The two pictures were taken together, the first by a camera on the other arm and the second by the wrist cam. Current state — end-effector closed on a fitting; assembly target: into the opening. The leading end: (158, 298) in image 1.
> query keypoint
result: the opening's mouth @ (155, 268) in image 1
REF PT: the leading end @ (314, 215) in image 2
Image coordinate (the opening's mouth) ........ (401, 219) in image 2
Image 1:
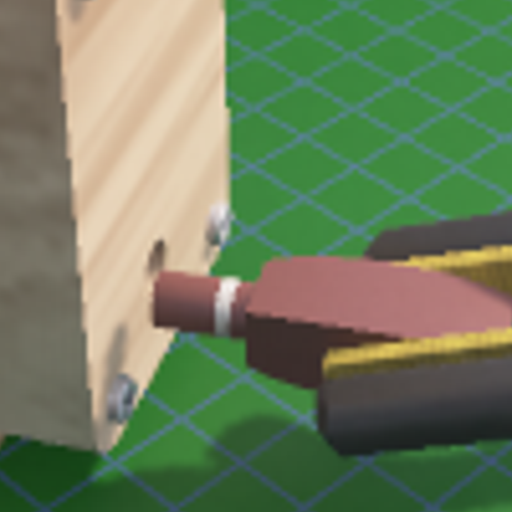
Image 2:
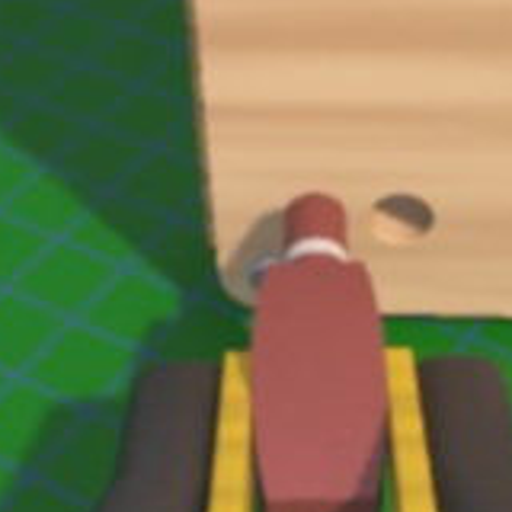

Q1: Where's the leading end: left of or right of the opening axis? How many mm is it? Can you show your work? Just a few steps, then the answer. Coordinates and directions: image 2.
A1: Leading end at (314, 215), opening at (401, 219)
Gap along the axis ≈ 3.4 mm
Pushed straight in, it lands at (316, 190)
Its miss has a component of 85.6 px left
Scale that way ≈ 10.69 px/mm
Offset = 85.6 / 10.69 = 8.0 mm
Final answer: Left, 8.0 mm
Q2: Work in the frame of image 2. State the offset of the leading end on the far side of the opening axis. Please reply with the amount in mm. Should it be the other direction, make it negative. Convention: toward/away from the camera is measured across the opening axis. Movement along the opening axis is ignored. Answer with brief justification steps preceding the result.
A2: Image 2: leading end at (314, 215), opening at (401, 219)
Image 1: leading end at (158, 298), opening at (155, 268)
Let g be the gap along the axis, d the offset away from image 2's camera, and s the offset to the right in image 2
s ≈ -8.0 mm
In image 2 it looks -0.3 mm out along the axis: 0.66 g + 0.75 d + 0.03 s = -0.3
In image 1 it looks 0.8 mm out along the axis: 0.96 g + 0.19 d + 0.23 s = 0.8
Solving: g = 3.3 mm, d = -3.0 mm
Final answer: -3.0
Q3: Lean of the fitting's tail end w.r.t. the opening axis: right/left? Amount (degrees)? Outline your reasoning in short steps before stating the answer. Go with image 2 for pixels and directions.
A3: Leading end at (314, 215)
30 mm back along its center line: (320, 476)
If it were straight, that would be at (294, 474)
The difference has a component of 25.9 px right
At about 13.09 px/mm, that's 25.9 / 13.09 = 2.0 mm
Its tail end leans asin(2.0 / 30) = 4° that way, so its leading end points left
Final answer: Right, 4 degrees
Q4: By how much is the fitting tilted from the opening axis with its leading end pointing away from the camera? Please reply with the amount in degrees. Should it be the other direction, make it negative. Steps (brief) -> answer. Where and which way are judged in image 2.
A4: Leading end at (314, 215)
30 mm back along its center line: (320, 476)
If it were straight, that would be at (294, 474)
The difference has a component of 0.8 px away from the camera
At about 8.19 px/mm, that's 0.8 / 8.19 = 0.1 mm
Its tail end leans asin(0.1 / 30) = 0° that way
Final answer: 0
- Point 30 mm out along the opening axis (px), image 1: (439, 323)
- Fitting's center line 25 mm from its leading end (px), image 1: (408, 336)
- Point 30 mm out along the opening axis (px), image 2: (398, 469)
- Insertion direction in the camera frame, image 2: [0.05, -0.70, 0.72]
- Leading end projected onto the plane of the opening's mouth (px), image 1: (125, 291)
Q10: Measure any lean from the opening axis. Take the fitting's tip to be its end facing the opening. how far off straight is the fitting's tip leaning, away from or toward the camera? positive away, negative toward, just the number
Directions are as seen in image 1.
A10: -3°
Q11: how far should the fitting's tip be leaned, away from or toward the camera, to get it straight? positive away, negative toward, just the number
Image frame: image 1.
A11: +3°
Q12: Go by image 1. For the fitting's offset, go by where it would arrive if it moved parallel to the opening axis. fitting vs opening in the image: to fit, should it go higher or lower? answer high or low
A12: high
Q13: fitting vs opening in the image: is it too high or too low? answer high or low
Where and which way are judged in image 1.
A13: low
